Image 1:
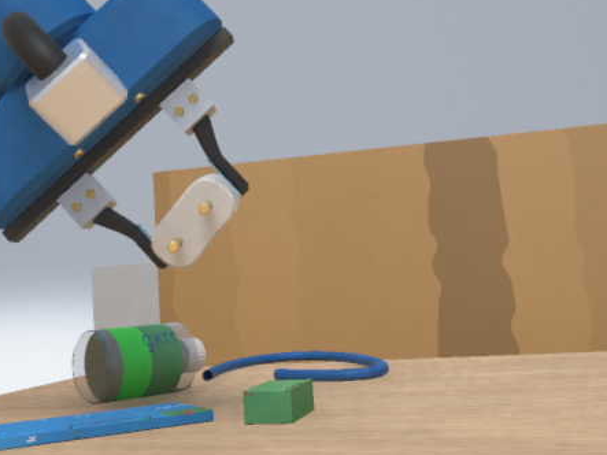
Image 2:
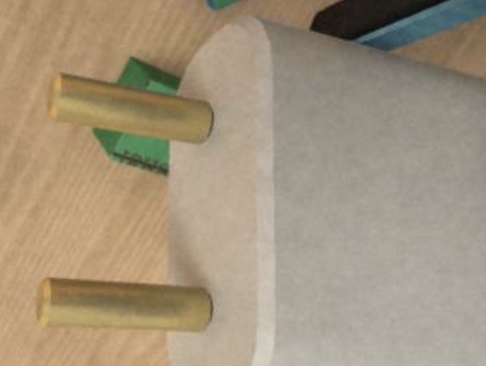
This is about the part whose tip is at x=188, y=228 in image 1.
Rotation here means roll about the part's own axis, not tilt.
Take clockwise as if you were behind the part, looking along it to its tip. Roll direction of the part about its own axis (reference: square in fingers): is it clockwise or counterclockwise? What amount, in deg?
Clockwise, 8 deg

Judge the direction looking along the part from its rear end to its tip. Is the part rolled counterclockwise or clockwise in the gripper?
Clockwise

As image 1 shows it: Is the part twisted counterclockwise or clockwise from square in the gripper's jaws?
Counterclockwise

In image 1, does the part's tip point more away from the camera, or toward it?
Toward

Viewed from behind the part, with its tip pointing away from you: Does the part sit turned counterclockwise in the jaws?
No
